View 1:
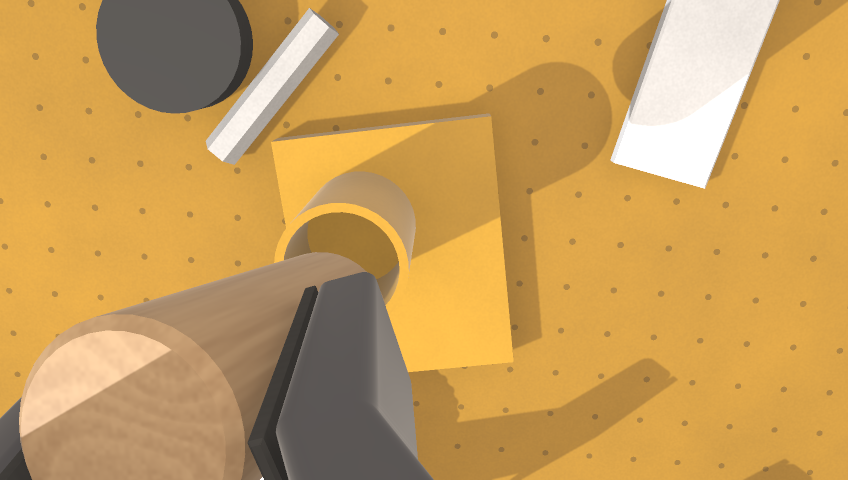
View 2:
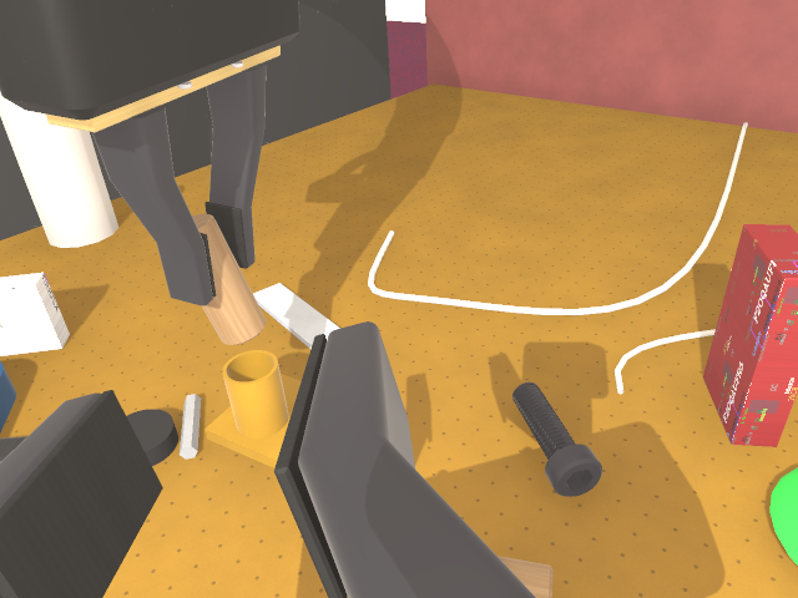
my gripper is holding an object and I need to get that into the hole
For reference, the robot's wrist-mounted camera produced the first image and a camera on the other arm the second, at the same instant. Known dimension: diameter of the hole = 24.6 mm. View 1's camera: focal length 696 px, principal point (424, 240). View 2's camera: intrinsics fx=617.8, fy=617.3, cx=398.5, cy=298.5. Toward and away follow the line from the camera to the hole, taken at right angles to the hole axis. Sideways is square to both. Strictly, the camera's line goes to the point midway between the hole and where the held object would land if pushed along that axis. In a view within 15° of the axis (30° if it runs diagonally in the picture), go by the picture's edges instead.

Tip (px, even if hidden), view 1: (324, 317)
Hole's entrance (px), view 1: (341, 268)
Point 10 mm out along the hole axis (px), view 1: (334, 284)
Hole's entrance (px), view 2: (250, 366)
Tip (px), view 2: (244, 331)
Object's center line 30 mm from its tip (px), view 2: (218, 282)
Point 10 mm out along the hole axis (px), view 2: (246, 351)
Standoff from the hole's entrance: 22.9 mm
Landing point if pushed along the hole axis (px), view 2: (252, 367)
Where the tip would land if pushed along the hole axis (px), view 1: (342, 276)

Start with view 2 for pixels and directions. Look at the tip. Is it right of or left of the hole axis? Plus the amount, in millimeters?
Right, 1.2 mm

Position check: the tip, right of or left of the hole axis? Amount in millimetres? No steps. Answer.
Right, 1.2 mm

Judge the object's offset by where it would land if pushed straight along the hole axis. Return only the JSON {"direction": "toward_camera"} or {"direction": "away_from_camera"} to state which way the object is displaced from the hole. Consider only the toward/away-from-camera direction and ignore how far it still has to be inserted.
{"direction": "toward_camera"}

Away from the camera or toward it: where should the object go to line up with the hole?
Away from it

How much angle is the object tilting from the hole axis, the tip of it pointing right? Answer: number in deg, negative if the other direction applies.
13

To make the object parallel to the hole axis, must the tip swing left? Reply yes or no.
Yes

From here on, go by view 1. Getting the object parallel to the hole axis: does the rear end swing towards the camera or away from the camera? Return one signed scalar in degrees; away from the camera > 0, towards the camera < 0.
6

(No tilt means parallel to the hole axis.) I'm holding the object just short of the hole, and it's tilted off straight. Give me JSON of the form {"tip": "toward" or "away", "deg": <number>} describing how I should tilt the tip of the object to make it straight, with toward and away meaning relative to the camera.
{"tip": "toward", "deg": 6}

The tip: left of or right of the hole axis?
Right
